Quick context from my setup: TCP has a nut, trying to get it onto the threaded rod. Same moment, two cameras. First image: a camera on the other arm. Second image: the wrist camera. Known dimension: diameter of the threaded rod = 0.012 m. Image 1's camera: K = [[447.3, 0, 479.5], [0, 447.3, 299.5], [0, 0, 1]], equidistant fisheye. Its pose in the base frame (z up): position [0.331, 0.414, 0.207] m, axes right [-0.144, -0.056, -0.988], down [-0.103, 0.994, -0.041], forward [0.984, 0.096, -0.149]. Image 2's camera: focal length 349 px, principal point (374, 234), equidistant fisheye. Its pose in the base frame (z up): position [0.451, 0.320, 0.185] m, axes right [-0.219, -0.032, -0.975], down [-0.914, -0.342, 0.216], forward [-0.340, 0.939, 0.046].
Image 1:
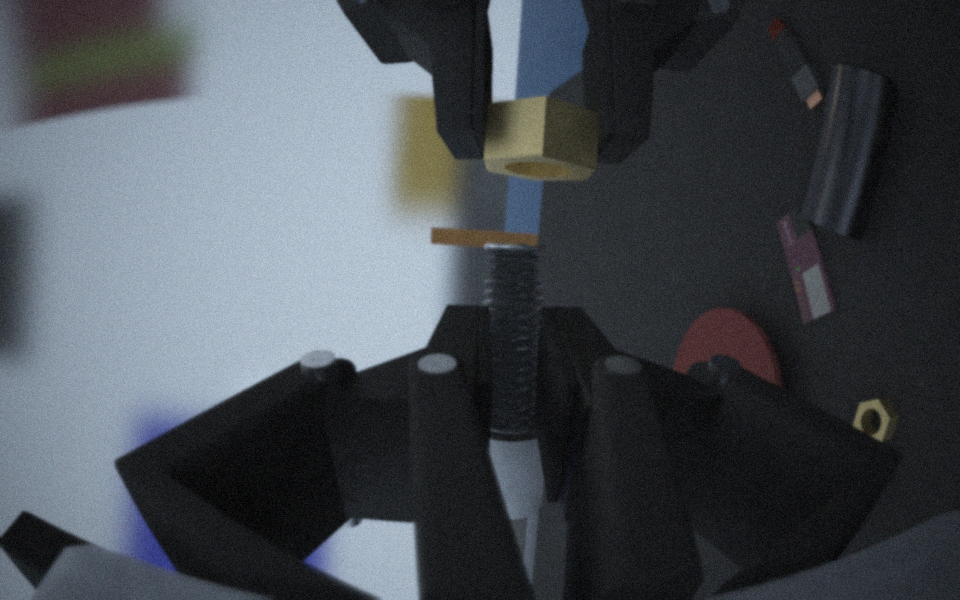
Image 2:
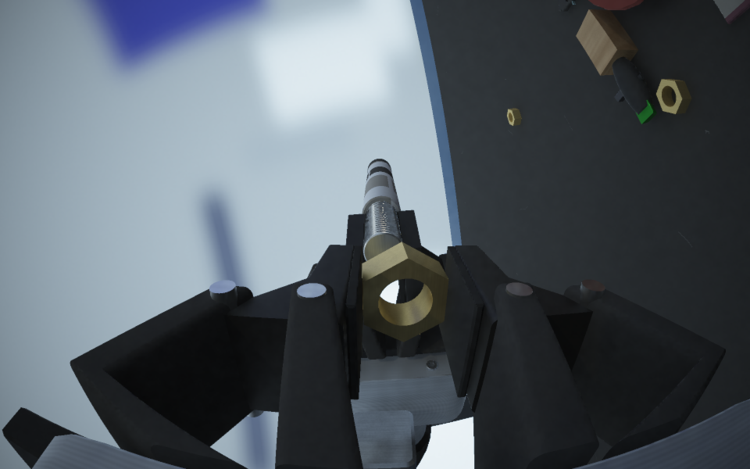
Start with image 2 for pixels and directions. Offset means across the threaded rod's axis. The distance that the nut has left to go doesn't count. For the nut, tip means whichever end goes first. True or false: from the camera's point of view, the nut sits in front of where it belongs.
False
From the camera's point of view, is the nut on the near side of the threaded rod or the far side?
The far side.
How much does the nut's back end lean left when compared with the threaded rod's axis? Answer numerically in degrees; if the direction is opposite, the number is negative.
-4
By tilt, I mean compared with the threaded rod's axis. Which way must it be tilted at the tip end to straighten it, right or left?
right
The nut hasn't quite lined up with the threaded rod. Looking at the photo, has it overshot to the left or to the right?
It has overshot to the right.
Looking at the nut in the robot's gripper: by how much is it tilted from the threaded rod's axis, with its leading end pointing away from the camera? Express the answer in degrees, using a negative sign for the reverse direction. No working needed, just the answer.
1
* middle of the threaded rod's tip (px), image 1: (515, 244)
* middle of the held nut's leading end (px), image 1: (538, 170)
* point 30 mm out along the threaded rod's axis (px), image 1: (517, 90)
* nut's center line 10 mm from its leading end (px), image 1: (542, 118)
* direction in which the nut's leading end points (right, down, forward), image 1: [-0.09, 0.99, 0.09]
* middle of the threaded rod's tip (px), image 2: (383, 252)
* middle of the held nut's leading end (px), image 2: (400, 282)
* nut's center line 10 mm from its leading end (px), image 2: (405, 302)
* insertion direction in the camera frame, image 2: [0.00, -0.35, 0.94]
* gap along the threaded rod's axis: 14 mm
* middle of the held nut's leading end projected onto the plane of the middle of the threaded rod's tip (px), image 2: (397, 260)
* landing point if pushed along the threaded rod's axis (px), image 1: (537, 244)
